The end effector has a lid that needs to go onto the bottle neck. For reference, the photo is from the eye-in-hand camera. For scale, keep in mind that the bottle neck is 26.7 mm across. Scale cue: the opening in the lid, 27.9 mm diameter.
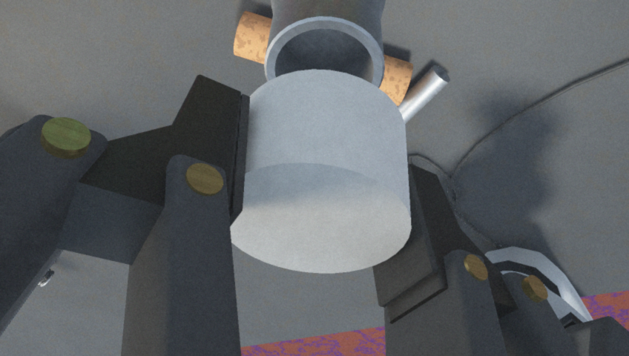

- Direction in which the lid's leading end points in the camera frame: [0.09, -0.77, 0.63]
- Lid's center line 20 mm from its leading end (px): (312, 222)
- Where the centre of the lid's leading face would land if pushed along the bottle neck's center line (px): (324, 73)
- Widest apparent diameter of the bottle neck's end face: 116 px
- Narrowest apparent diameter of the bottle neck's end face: 95 px
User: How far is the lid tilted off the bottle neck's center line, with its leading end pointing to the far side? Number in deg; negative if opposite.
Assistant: -1
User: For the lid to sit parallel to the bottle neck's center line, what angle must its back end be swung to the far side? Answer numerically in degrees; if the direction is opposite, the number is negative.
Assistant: -1
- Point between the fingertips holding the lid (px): (313, 155)
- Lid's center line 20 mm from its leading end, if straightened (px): (317, 221)
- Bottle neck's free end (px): (324, 73)
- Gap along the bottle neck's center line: 19.8 mm
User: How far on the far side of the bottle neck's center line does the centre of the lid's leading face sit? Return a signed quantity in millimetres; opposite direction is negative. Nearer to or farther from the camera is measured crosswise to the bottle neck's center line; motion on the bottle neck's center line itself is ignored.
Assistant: 0.0
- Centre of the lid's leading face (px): (321, 136)
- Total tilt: 3°
